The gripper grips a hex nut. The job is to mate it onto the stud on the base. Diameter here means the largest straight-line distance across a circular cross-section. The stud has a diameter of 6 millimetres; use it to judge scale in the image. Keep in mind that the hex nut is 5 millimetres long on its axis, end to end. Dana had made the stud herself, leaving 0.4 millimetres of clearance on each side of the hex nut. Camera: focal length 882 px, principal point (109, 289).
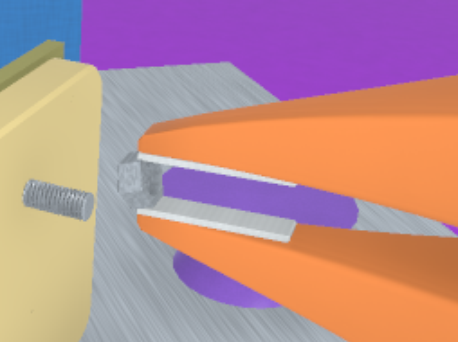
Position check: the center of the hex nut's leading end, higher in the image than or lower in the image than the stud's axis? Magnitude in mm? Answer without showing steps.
higher, 6.7 mm
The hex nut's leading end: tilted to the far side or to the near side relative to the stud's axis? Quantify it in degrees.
far side, 10 degrees
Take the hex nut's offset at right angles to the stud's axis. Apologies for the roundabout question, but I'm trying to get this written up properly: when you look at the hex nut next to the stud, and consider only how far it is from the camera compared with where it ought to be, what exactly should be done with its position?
Move it farther from the camera
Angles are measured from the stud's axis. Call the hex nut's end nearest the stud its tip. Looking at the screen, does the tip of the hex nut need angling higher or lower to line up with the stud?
Higher
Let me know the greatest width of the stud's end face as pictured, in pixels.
29 px
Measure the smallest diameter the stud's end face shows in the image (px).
10 px
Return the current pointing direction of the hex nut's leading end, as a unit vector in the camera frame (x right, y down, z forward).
[-0.88, 0.05, 0.46]
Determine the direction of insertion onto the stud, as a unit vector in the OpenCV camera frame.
[-0.92, -0.25, 0.29]
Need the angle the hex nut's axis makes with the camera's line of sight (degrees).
64 degrees
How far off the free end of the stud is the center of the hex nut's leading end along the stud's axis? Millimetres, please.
7.3 mm
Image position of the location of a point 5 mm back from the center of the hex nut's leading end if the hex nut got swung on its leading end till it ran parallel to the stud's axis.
(152, 186)
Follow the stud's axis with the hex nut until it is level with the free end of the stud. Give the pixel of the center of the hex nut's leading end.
(93, 173)
